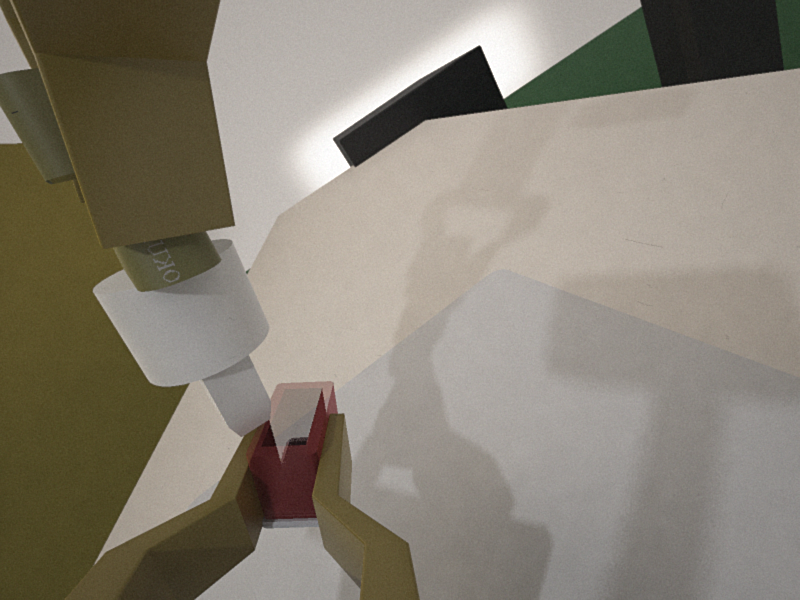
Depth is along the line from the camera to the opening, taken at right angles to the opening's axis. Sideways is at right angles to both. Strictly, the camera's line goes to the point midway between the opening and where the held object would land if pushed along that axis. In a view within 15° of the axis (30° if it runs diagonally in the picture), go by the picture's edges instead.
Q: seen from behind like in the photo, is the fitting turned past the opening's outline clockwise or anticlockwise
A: anticlockwise
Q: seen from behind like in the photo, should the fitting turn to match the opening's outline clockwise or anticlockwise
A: clockwise
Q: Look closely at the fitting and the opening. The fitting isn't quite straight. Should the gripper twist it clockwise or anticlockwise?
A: clockwise
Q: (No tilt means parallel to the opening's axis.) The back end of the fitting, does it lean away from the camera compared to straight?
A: Yes
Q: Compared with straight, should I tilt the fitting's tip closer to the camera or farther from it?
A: Farther from the camera.
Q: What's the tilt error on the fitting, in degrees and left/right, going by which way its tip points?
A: 9.7° right
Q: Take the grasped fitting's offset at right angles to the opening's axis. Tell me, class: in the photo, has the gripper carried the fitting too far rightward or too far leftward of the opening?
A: It has carried it too far leftward.
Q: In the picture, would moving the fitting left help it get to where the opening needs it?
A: No
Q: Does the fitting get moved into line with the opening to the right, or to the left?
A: right
